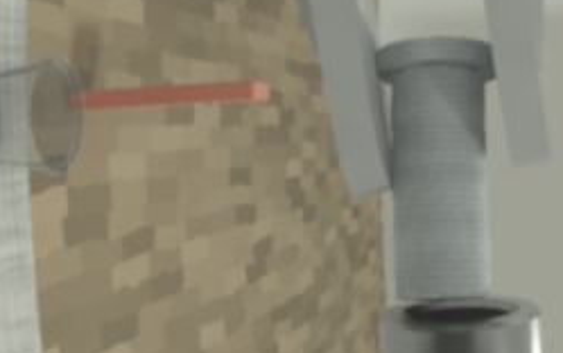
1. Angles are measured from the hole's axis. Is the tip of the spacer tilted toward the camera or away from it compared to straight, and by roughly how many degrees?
Toward the camera, 12°
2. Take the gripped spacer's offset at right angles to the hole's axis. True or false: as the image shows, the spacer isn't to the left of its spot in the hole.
False
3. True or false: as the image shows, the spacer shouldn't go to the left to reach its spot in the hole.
True
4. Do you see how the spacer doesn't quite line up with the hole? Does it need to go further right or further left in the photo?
It needs to go further right.
